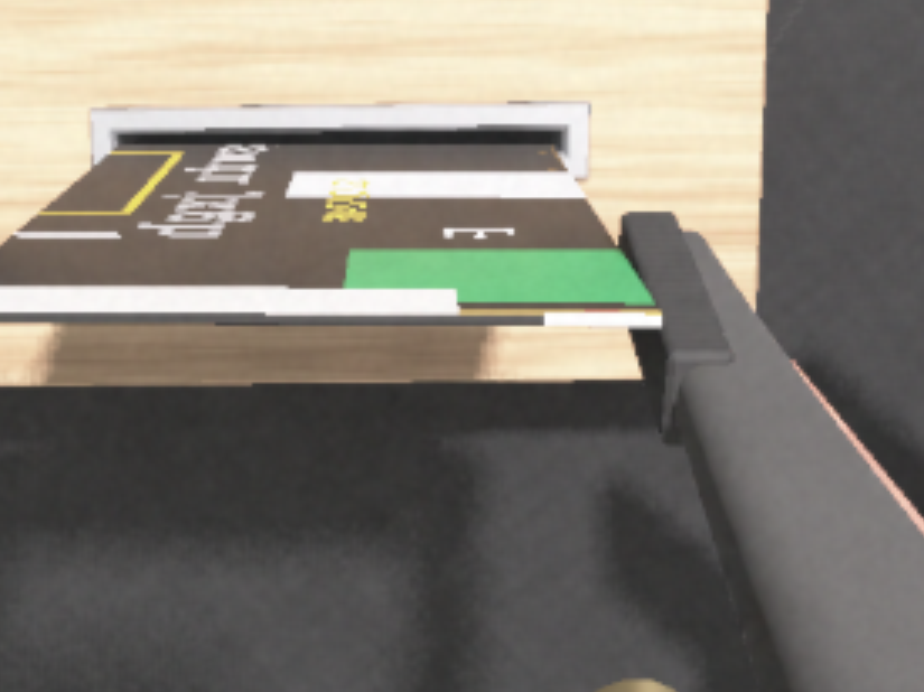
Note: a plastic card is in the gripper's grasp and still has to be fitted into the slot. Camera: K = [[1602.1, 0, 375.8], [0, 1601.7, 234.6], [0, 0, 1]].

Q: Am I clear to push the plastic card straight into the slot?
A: Yes. It's lined up and straight, so push it straight in.
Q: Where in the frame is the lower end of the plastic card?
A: (335, 147)
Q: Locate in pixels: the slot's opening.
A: (339, 144)
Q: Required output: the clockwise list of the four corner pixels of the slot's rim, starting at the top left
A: (115, 135), (564, 129), (563, 154), (116, 159)
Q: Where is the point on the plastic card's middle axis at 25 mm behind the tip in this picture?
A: (327, 180)
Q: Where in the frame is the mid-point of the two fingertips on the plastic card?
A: (308, 250)
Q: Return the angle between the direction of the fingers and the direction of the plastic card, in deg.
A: 13°
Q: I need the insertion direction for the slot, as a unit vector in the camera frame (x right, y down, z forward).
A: [0.01, -0.21, 0.98]
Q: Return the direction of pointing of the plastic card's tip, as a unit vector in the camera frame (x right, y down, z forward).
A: [0.01, -0.20, 0.98]
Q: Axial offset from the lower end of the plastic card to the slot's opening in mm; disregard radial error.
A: Can't tell exactly from nearly end-on: probably 0 to 5 mm. A look from the side would help.
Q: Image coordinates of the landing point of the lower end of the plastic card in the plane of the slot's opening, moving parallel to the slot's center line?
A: (335, 147)
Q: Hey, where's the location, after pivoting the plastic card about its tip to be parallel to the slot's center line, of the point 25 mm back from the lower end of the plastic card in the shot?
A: (328, 182)
